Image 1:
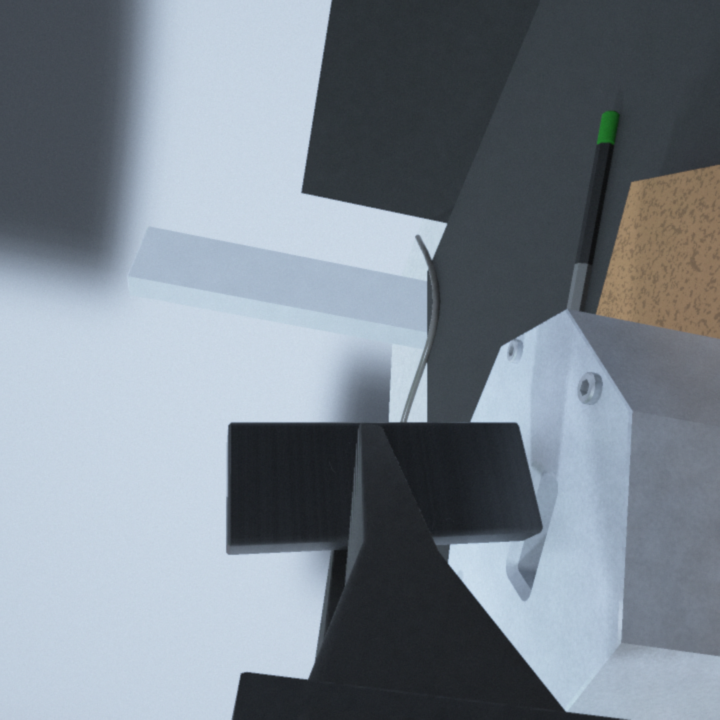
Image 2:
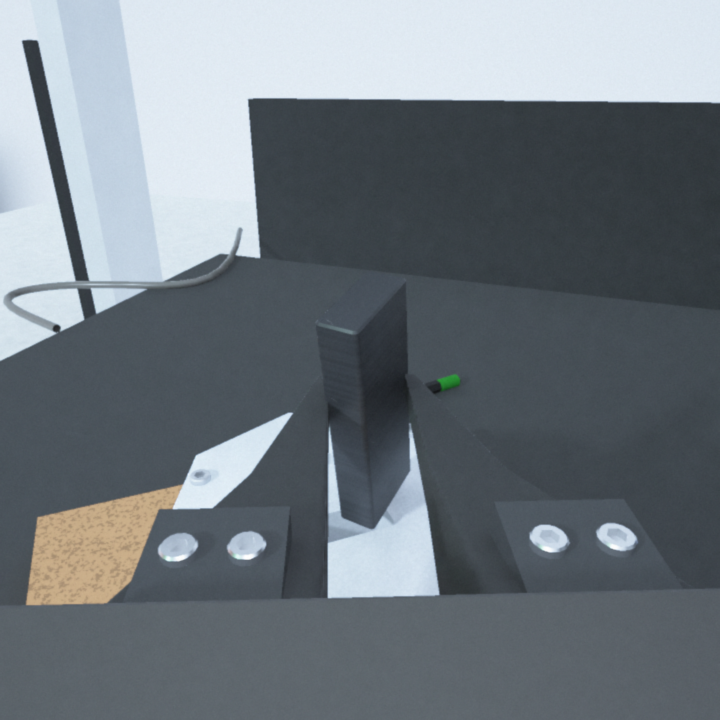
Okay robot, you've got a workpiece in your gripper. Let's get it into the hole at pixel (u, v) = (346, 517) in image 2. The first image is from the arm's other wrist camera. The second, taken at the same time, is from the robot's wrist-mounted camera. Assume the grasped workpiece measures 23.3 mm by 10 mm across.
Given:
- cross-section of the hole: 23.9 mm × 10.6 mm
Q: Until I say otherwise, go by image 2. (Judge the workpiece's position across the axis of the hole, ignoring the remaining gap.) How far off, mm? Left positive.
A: -8 mm

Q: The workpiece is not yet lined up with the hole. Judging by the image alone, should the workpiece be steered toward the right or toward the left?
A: Toward the left

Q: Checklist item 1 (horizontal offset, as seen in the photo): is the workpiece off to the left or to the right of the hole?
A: Right

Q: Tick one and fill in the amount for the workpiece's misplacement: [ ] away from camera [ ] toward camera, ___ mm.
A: Away from camera, 5 mm

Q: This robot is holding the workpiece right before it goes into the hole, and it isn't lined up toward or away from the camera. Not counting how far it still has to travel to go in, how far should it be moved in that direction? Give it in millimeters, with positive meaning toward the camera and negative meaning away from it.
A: +5 mm

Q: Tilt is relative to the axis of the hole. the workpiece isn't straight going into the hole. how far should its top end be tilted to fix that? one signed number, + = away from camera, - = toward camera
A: +11°

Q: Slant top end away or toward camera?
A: away

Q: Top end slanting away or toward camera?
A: toward

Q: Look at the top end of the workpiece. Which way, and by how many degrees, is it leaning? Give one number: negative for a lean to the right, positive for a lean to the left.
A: +4°

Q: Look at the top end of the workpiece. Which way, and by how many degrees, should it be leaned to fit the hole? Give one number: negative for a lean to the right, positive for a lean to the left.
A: -4°

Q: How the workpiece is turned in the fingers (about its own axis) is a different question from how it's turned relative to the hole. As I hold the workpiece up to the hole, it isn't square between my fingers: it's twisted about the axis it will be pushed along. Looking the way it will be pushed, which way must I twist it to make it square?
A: Counterclockwise

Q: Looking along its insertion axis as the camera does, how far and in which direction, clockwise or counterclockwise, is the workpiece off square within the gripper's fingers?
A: It's 31° clockwise off square in the fingers.

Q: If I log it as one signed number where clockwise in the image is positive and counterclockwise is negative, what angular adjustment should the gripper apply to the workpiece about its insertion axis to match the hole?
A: 40°
